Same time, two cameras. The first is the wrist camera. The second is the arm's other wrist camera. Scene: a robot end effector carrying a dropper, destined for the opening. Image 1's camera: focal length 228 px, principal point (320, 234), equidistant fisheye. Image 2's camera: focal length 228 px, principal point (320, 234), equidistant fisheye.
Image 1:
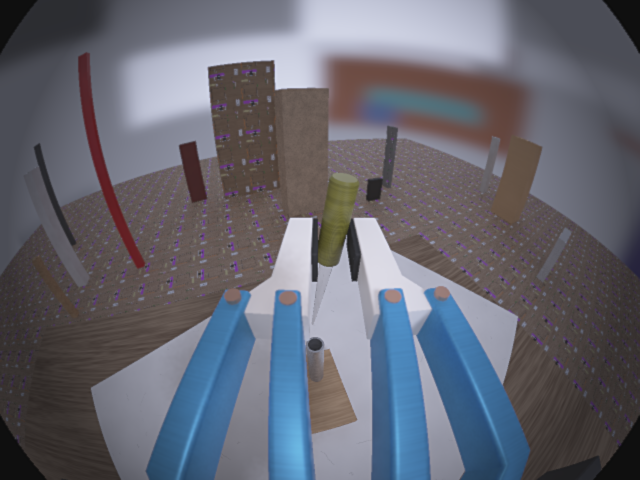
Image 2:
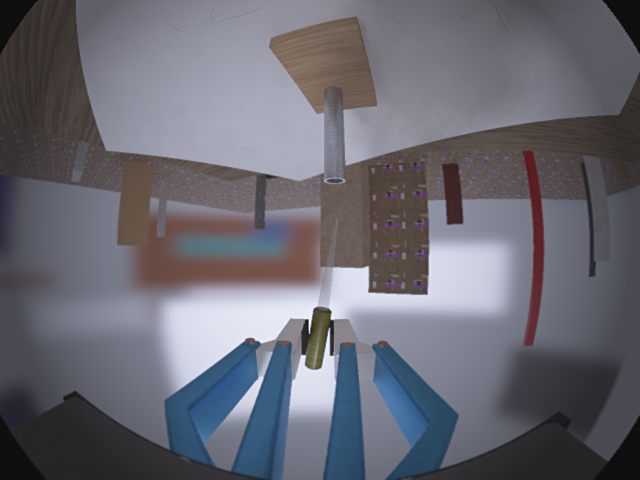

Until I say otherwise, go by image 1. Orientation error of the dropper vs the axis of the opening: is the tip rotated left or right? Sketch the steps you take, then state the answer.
Tip at (312, 323)
50 mm back along its center line: (325, 267)
If it were straight, that would be at (310, 266)
The difference has a component of 15.3 px right
At about 2.12 px/mm, that's 15.3 / 2.12 = 7.2 mm
Its rear end leans asin(7.2 / 50) = 8° that way, so its tip points left
=> Left

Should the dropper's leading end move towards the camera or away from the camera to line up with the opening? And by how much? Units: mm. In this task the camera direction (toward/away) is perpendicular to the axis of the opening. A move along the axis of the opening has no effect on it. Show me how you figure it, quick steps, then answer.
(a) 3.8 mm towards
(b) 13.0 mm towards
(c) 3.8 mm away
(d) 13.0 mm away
Image 1: tip at (312, 323), opening at (315, 344)
Image 2: tip at (336, 217), opening at (334, 180)
Let g be the gap along the axis, d the offset away from image 1's camera, and s the offset to the right in image 1
s ≈ -1.1 mm
In image 1 it looks 13.3 mm out along the axis: 0.47 g + 0.88 d + 0.01 s = 13.3
In image 2 it looks 21.4 mm out along the axis: 0.96 g + 0.28 d + 0.01 s = 21.4
Solving: g = 21.2 mm, d = 3.8 mm
=> a

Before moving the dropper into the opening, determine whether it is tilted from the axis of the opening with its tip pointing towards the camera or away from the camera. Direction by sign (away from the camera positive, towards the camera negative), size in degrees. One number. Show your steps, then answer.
If it were straight, the dropper would be seen about 33° from end-on
It's seen about 33° from end-on
Its rear end leans 33 - 33 = 0°
=> 0
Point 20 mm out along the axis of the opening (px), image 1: (314, 330)
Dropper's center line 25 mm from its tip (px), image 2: (330, 259)
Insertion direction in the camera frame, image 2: [0.01, -1.00, 0.05]
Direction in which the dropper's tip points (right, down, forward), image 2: [0.15, -0.99, 0.05]
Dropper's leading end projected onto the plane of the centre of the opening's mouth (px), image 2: (336, 182)
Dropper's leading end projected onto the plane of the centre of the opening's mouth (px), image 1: (313, 339)
